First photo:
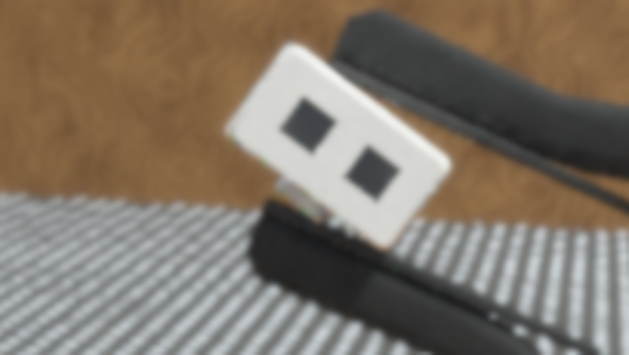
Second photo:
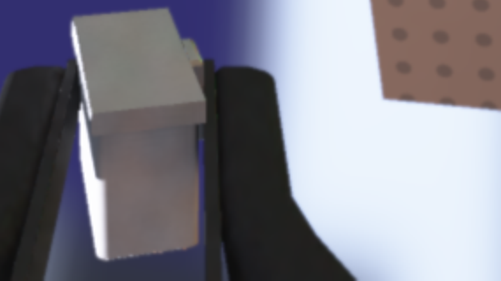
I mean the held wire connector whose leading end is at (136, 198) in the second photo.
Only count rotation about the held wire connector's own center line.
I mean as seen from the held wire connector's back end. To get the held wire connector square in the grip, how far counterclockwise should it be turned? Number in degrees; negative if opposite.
-12

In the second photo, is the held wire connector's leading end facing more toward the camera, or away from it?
Away
